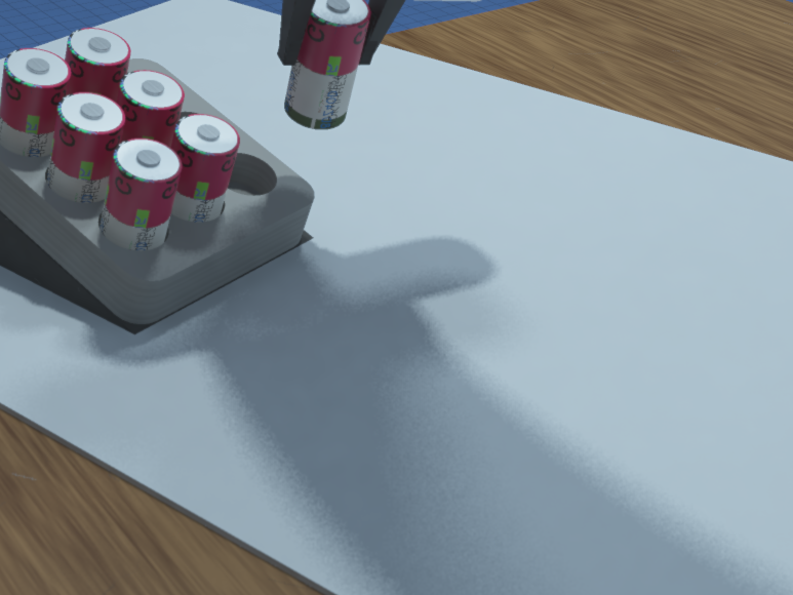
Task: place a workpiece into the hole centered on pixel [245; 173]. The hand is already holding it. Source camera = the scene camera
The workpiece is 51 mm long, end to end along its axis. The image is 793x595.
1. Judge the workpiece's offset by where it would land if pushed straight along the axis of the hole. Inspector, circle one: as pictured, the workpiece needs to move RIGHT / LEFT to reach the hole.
Left
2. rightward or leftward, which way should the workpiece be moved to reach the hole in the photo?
leftward
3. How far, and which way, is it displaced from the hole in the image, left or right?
20.2 mm right
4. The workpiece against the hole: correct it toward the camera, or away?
toward the camera
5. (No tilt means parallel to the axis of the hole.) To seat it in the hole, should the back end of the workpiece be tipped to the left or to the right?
right
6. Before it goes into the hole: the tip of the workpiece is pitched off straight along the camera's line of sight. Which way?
Away from the lens
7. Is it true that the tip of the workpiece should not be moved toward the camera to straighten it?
No
